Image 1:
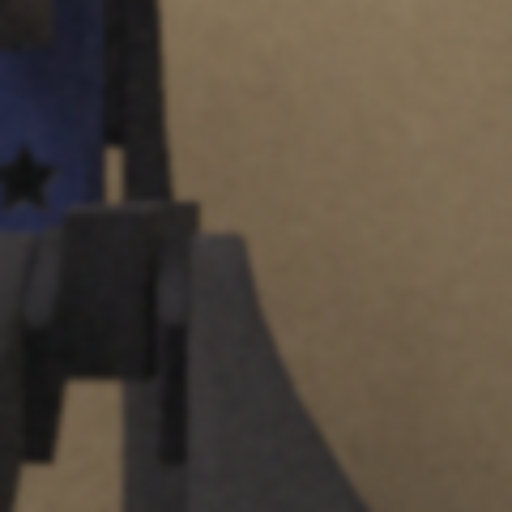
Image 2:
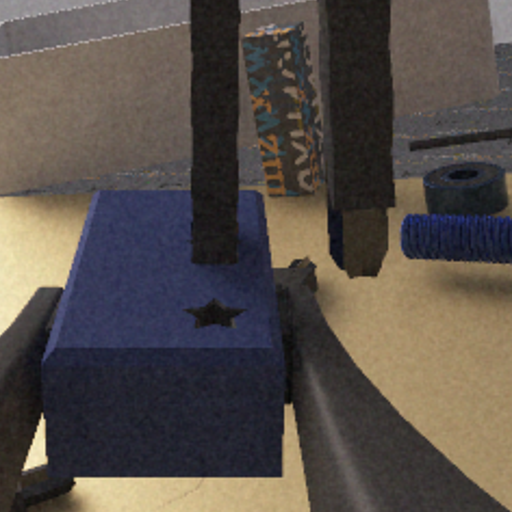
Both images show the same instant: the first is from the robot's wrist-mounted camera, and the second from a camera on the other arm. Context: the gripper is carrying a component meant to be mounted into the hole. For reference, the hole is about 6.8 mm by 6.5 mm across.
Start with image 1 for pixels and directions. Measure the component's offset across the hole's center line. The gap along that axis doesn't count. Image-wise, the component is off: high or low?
Low
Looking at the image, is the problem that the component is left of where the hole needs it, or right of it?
It's right of it.
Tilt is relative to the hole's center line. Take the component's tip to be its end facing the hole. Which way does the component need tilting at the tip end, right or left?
Left
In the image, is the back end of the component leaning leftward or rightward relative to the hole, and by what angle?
Leftward, 4°
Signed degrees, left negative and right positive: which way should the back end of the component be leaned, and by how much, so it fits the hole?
+4°
